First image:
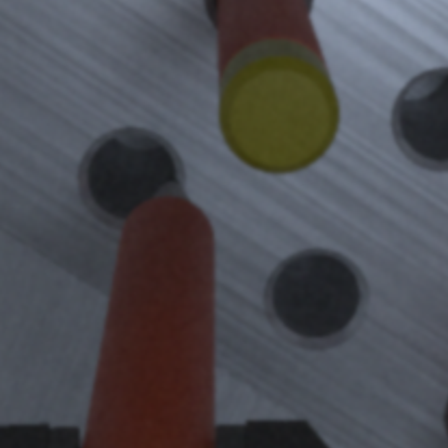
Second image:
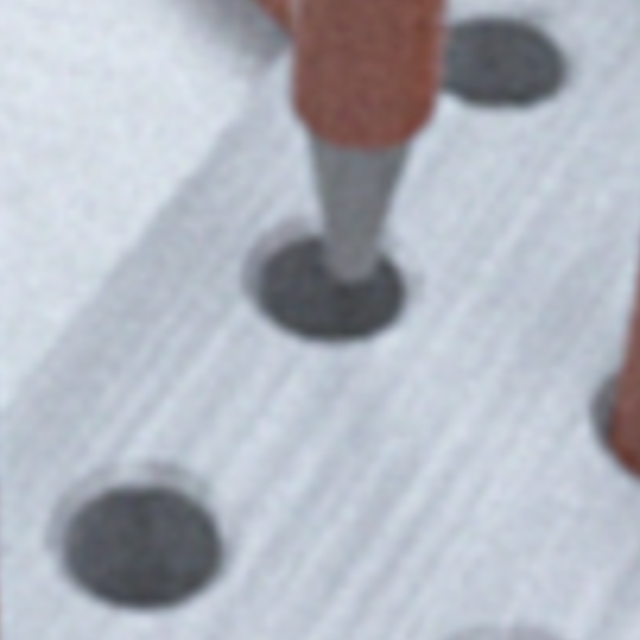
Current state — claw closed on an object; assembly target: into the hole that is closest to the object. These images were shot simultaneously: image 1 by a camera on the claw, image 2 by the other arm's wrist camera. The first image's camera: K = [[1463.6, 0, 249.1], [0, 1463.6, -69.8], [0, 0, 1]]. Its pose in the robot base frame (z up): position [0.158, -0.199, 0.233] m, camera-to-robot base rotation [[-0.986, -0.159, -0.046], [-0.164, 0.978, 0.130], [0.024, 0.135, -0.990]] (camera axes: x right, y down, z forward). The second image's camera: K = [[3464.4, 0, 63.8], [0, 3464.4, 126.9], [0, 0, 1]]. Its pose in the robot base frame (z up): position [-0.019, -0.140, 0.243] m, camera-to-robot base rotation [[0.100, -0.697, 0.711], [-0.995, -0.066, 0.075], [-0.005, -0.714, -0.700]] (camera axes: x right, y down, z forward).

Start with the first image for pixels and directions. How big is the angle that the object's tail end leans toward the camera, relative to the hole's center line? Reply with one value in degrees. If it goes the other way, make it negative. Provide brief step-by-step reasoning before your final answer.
Leading end at (173, 179)
50 mm back along its center line: (158, 344)
If it were straight, that would be at (158, 344)
The difference has a component of 0.0 px toward the camera
At about 10.34 px/mm, that's 0.0 / 10.34 = 0.0 mm
Its tail end leans asin(0.0 / 50) = 0° that way
Answer: 0
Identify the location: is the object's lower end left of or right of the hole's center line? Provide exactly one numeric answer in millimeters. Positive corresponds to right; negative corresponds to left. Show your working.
Leading end at (173, 179), hole at (131, 179)
Gap along the axis ≈ 1.3 mm
Pushed straight in, it lands at (173, 176)
Its miss has a component of 41.2 px right
Scale that way ≈ 7.89 px/mm
Offset = 41.2 / 7.89 = 5.2 mm
Answer: 5.2
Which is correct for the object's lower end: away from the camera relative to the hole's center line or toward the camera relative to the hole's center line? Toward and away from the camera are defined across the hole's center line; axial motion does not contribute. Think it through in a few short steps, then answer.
The first image: leading end at (173, 179), hole at (131, 179)
The second image: leading end at (346, 318), hole at (332, 277)
Let g be the gap along the axis, d the offset away from the first image's camera, and s the offset to the right in the first image
s ≈ 5.2 mm
In the first image it looks -0.8 mm out along the axis: 0.3 g + 0.95 d - 0.04 s = -0.8
In the second image it looks -2.9 mm out along the axis: 0.69 g - 0.02 d - 0.73 s = -2.9
Solving: g = 1.3 mm, d = -1.0 mm
Answer: toward
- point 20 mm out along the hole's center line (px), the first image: (121, 233)
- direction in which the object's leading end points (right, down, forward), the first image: [-0.02, -0.14, 0.99]
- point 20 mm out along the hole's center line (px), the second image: (346, 84)
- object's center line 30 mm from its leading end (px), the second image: (369, 18)
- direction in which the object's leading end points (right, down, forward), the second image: [0.01, 0.71, 0.70]
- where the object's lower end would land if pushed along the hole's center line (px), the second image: (345, 329)
